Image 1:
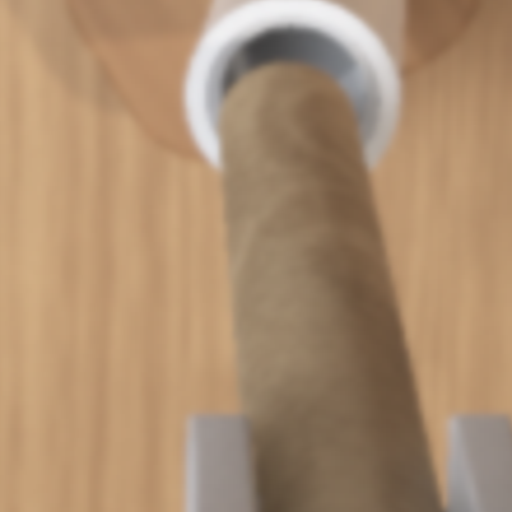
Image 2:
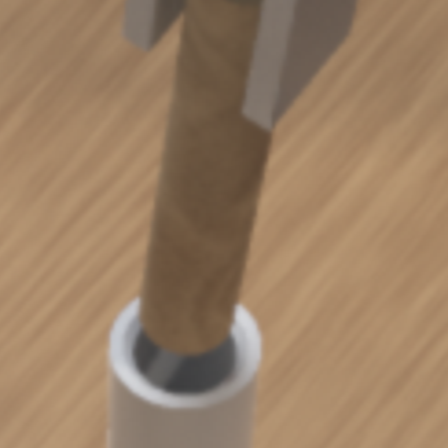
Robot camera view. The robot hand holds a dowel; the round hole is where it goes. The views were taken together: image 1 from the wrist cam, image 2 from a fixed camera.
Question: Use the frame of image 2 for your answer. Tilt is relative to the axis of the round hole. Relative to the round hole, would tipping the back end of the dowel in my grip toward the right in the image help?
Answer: No
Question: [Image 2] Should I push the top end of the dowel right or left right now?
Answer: Left
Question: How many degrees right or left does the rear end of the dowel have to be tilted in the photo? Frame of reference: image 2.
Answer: 4° left.
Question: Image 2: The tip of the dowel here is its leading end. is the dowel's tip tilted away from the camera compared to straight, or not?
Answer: yes
